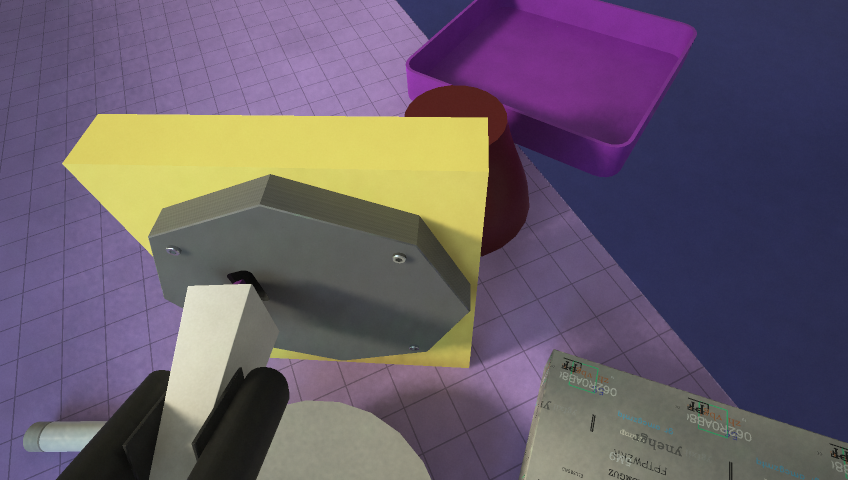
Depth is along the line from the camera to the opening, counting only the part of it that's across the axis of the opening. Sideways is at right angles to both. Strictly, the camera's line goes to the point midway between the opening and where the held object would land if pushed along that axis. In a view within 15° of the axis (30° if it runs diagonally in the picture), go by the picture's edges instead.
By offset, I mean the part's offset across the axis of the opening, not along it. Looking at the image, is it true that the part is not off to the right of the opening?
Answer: Yes
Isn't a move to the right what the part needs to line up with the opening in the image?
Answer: Yes
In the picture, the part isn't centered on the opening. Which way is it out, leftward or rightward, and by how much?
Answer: Leftward, 1.0 mm
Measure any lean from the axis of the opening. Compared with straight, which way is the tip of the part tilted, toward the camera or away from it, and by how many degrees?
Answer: Away from the camera, 7.0°
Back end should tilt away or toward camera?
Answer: away
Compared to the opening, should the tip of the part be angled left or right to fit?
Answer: Right.
